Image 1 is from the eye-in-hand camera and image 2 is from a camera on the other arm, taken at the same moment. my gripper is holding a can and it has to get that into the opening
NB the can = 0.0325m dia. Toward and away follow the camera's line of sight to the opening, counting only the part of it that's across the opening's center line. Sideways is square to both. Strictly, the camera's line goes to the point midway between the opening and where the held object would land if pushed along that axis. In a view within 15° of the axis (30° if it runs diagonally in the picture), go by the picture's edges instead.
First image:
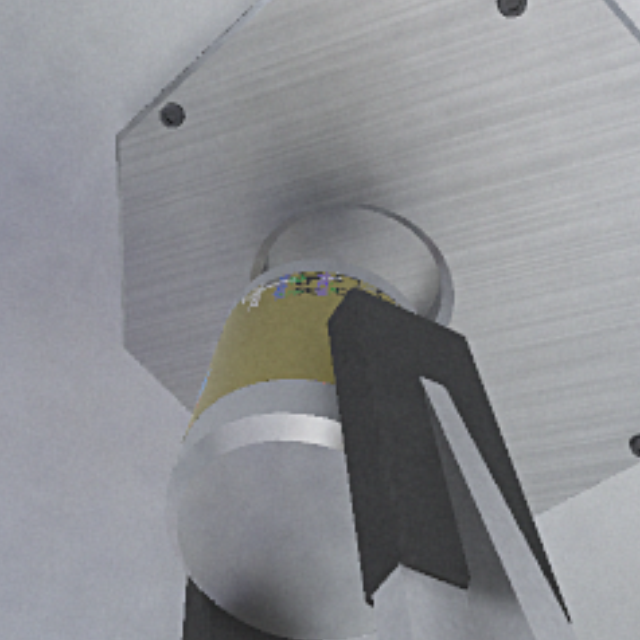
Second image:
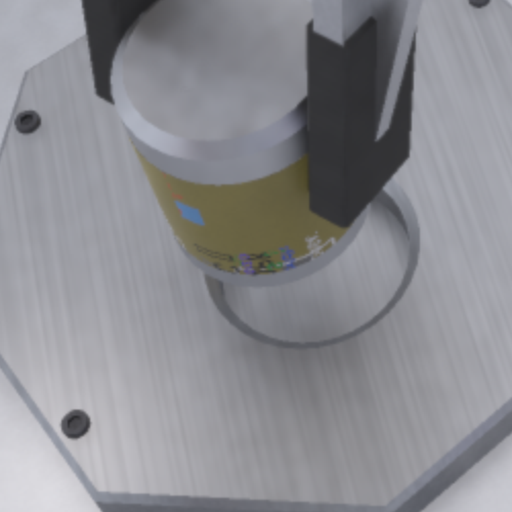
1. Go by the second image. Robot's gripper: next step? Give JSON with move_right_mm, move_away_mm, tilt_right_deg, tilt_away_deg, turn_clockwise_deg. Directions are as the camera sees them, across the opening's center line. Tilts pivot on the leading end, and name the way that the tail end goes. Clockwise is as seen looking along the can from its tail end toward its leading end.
{"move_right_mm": 4.0, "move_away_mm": 1.5, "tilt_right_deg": 1, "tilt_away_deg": -1, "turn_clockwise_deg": 0}
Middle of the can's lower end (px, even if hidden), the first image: (324, 344)
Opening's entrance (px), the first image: (349, 294)
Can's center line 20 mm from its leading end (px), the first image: (314, 423)
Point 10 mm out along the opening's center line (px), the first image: (346, 324)
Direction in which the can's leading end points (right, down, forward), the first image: [0.19, -0.31, 0.93]
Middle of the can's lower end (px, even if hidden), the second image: (273, 201)
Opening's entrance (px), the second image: (312, 246)
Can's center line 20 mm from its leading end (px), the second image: (251, 135)
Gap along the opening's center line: 22 mm
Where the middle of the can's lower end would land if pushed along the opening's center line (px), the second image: (291, 261)
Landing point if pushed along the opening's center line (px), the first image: (334, 278)
